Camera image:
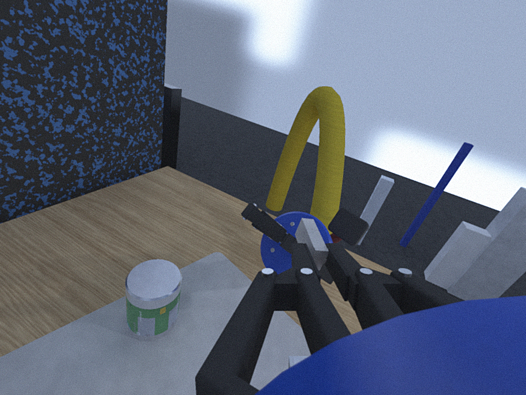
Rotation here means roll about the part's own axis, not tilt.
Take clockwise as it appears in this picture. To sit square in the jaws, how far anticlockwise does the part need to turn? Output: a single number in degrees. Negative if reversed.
14
